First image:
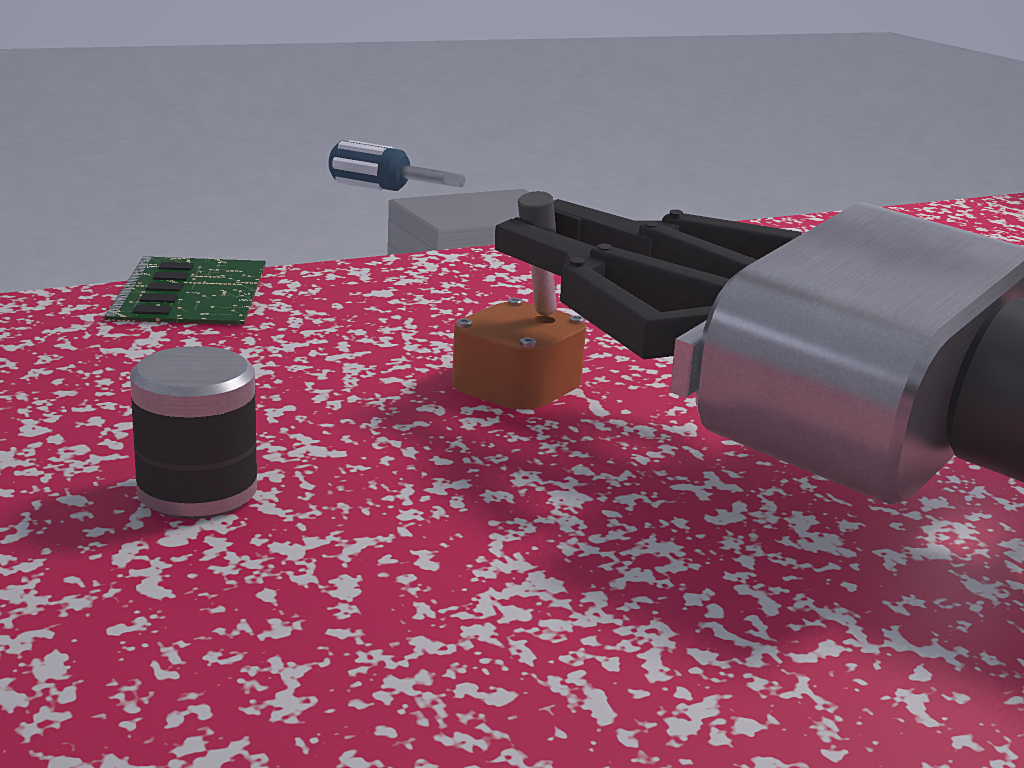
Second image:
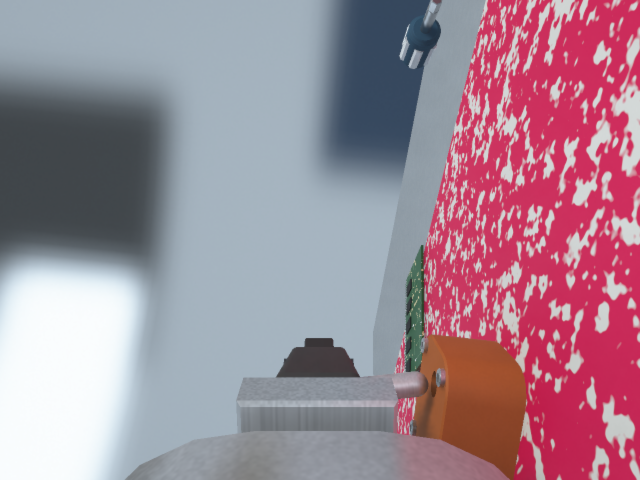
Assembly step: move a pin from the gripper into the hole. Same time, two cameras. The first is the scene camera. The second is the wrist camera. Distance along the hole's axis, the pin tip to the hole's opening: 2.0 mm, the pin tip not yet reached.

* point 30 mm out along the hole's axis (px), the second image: (340, 373)
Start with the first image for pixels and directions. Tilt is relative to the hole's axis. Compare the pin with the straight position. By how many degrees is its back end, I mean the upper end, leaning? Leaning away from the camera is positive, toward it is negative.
-11.0°
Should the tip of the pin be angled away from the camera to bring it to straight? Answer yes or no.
no
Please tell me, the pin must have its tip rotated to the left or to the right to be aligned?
To the left.
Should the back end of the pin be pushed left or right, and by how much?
Right, 8.3°
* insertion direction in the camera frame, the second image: [0.99, 0.11, -0.02]
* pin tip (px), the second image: (428, 382)
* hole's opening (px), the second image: (433, 384)
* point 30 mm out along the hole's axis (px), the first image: (550, 240)
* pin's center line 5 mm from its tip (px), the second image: (412, 384)
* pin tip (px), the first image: (546, 314)
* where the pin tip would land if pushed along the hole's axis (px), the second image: (434, 383)
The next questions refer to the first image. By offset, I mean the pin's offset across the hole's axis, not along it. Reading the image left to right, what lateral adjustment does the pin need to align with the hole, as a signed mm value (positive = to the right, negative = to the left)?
-1 mm
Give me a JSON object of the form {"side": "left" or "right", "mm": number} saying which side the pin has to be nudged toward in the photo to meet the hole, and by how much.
{"side": "left", "mm": 1}
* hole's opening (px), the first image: (544, 319)
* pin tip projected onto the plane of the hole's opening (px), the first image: (546, 319)
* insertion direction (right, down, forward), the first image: [-0.06, 0.92, 0.39]
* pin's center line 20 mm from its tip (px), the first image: (541, 265)
